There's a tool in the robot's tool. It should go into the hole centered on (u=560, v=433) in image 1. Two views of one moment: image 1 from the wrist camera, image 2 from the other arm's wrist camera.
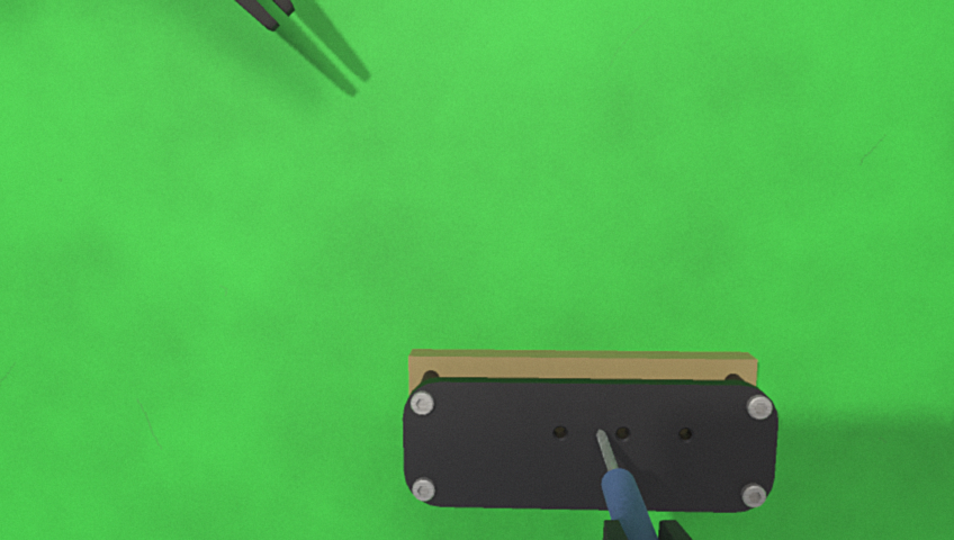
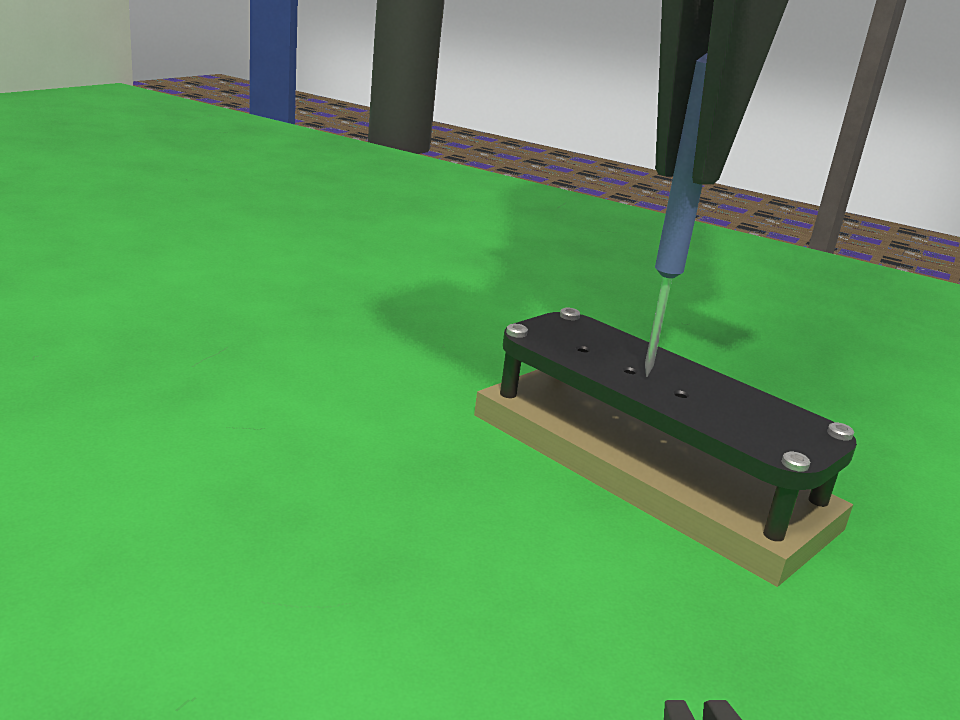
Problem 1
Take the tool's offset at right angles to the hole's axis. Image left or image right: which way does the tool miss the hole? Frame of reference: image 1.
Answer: Image right
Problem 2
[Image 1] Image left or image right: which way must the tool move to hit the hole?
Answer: Image left
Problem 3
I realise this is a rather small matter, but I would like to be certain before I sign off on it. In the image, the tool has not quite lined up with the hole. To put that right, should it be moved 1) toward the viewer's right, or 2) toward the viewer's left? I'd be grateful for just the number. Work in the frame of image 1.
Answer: 2
